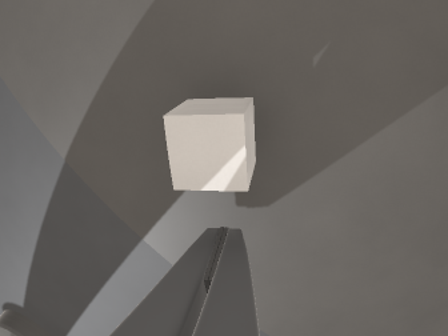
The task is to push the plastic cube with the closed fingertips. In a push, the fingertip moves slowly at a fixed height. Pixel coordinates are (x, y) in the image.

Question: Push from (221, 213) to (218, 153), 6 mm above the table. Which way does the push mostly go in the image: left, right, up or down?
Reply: up

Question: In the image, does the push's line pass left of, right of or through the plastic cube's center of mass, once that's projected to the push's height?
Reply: Through it

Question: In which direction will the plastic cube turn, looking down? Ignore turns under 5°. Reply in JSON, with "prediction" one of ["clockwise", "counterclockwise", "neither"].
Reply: {"prediction": "neither"}
